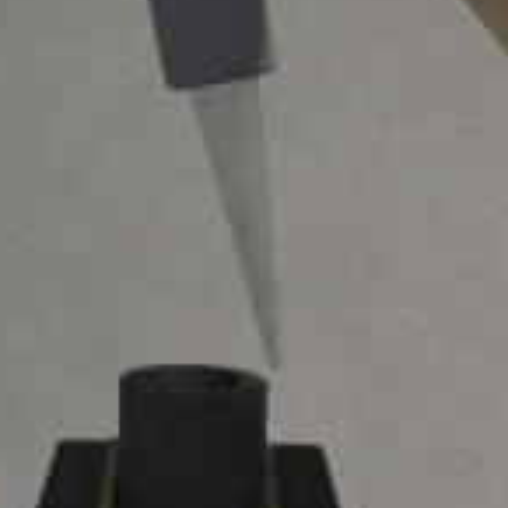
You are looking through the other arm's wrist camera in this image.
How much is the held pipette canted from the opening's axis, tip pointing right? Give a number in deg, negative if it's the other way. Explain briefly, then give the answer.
Tip at [276, 367]
30 mm back along its center line: [235, 145]
If it were straight, that would be at [290, 141]
The difference has a component of 55.6 px left
At about 7.84 px/mm, that's 55.6 / 7.84 = 7.1 mm
Its tail end leans asin(7.1 / 30) = 14° that way, so its tip points right
Answer: 14

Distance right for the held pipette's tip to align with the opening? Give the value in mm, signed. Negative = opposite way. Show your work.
Tip at [276, 367], opening at [194, 377]
Gap along the axis ≈ 0.9 mm
Pushed straight in, it lands at [276, 374]
Its miss has a component of 81.3 px right
Scale that way ≈ 7.65 px/mm
Offset = 81.3 / 7.65 = 10.6 mm
Answer: -10.6
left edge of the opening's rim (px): [146, 375]
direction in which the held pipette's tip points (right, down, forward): [0.19, 0.92, 0.35]
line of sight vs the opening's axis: 78°
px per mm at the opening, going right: 7.8
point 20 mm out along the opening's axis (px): [202, 221]
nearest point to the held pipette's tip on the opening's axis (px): [195, 371]
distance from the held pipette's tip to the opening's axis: 12.0 mm
